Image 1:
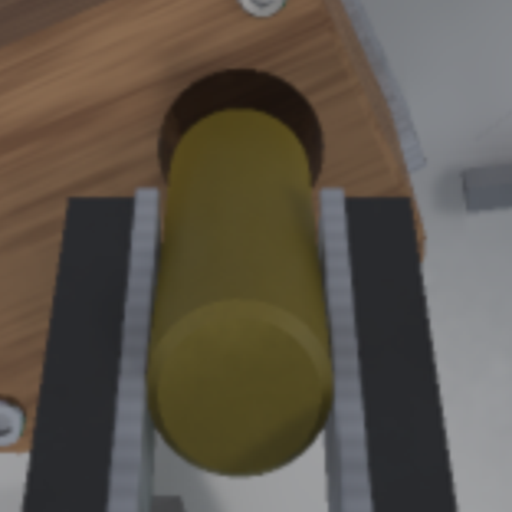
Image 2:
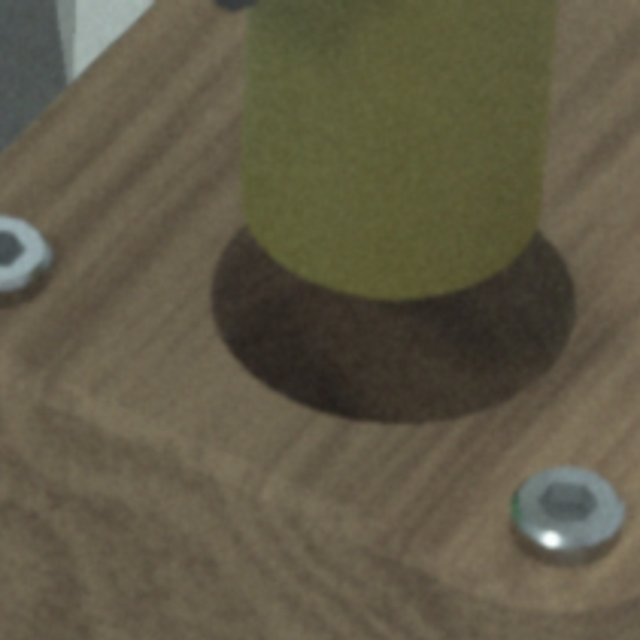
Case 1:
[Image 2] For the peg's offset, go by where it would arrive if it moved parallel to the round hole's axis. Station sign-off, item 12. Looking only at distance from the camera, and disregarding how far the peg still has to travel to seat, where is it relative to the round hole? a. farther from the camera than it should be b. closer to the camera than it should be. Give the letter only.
a
